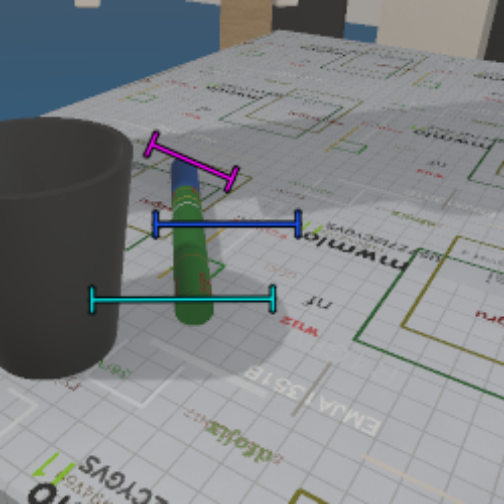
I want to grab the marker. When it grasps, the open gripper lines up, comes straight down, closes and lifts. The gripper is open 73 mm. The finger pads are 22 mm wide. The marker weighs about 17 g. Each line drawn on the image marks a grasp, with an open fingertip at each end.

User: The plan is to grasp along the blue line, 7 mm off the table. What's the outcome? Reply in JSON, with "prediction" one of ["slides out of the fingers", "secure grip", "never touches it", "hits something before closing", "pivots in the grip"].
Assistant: {"prediction": "secure grip"}
